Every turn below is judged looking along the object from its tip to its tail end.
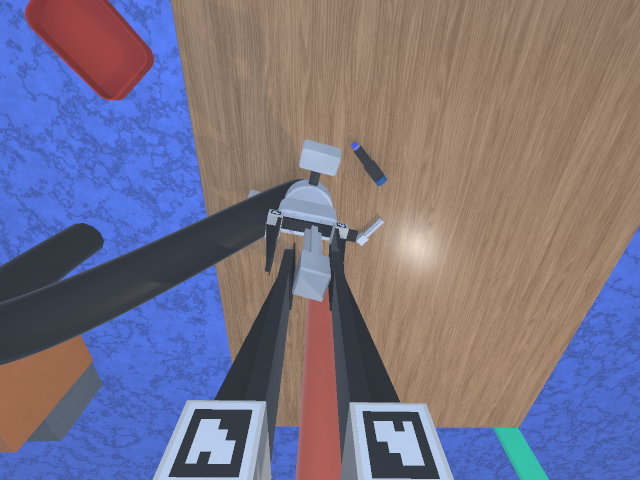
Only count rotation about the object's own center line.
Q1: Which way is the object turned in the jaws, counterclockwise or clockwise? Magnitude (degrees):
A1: Counterclockwise, 16 deg
